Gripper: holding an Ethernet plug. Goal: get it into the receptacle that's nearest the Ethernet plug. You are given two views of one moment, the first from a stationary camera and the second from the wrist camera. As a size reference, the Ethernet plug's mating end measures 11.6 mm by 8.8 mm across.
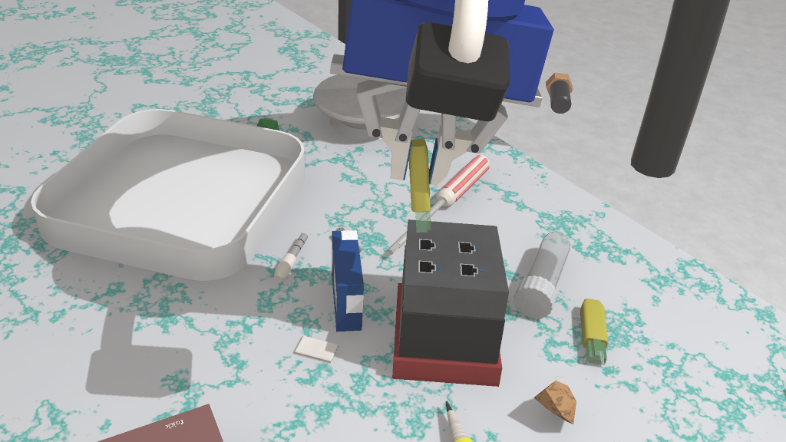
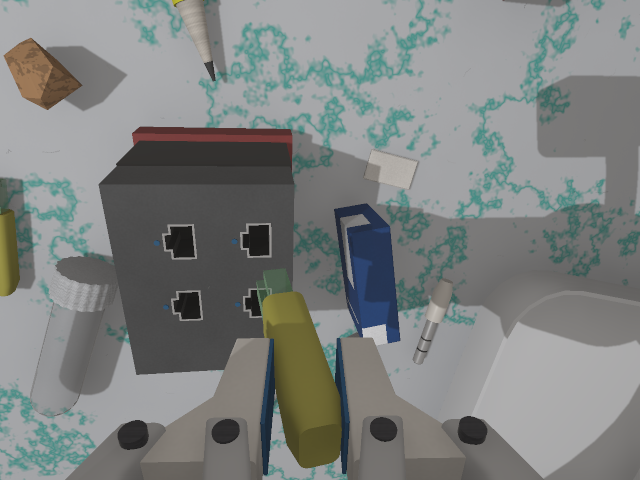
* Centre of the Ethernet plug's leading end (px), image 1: (421, 228)
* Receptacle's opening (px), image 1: (425, 266)
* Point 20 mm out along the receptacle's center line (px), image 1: (428, 239)
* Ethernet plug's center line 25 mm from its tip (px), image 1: (420, 191)
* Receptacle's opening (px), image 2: (259, 240)
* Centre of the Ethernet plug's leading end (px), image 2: (274, 284)
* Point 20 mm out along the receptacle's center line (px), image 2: (259, 269)
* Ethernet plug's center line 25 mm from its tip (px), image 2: (290, 339)
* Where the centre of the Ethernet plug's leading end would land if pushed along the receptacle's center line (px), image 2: (272, 244)
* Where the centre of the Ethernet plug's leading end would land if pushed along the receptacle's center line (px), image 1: (418, 264)
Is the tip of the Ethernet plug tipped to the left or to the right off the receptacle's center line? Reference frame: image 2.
Left
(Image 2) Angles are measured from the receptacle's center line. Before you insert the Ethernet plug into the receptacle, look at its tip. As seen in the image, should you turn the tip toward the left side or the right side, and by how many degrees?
The right side, 7 degrees
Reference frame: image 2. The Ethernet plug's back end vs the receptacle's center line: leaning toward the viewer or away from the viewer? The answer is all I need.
Away
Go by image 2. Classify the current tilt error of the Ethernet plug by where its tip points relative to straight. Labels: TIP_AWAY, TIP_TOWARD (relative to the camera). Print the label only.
TIP_TOWARD
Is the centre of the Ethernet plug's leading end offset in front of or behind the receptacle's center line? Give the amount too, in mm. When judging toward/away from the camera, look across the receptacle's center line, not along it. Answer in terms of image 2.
1.9 mm behind
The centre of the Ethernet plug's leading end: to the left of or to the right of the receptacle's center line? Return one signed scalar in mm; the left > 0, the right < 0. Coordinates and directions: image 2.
-4.6
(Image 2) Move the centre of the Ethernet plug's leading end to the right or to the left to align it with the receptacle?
Left
